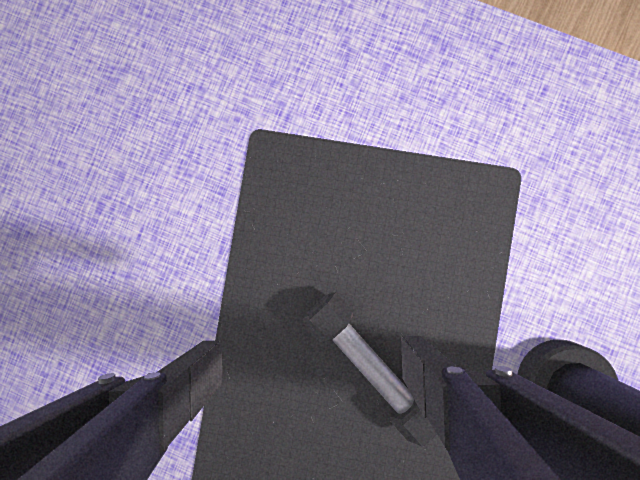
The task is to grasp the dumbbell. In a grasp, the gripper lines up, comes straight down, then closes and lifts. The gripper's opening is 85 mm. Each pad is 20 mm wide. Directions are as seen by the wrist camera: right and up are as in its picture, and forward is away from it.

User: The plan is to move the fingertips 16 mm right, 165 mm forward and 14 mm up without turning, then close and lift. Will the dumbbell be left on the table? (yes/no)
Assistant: yes

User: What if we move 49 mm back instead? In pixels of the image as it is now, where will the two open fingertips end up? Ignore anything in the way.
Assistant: [170, 425] and [446, 421]

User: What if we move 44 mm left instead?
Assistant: [129, 361] and [307, 357]

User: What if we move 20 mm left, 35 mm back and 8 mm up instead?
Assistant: [133, 377] and [370, 373]

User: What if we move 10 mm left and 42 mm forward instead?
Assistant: [228, 333] and [366, 330]
